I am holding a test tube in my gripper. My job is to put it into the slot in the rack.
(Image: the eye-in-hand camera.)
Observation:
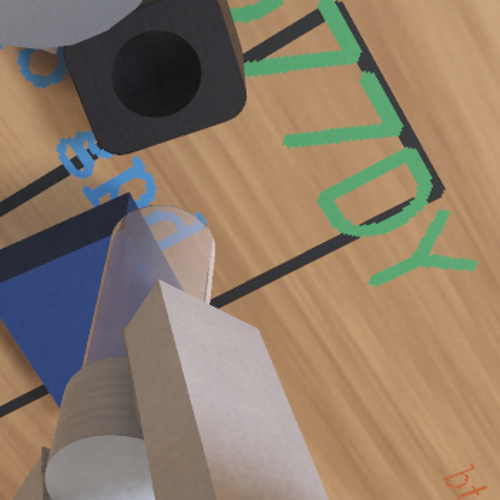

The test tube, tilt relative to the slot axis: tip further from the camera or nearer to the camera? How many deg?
9.3° nearer
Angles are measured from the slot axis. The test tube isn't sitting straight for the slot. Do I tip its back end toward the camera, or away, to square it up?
Toward
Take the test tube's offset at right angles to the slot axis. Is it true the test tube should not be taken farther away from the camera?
Yes
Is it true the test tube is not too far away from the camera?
No
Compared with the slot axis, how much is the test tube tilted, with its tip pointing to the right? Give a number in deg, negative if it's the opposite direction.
3.4
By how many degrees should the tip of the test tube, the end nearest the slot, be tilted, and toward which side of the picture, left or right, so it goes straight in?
3.4° to the left
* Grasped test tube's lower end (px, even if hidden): (162, 244)
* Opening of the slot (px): (156, 75)
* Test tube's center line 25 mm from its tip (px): (146, 345)
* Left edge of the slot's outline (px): (111, 72)
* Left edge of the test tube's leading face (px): (116, 239)
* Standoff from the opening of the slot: 68.5 mm
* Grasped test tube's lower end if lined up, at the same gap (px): (141, 219)
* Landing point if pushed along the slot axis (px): (172, 94)
